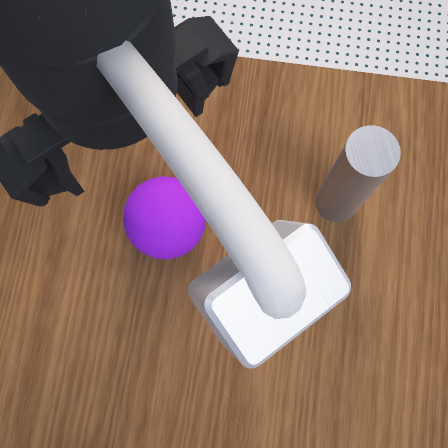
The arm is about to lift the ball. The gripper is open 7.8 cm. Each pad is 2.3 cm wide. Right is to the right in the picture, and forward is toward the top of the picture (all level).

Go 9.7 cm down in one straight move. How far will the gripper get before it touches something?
All the way
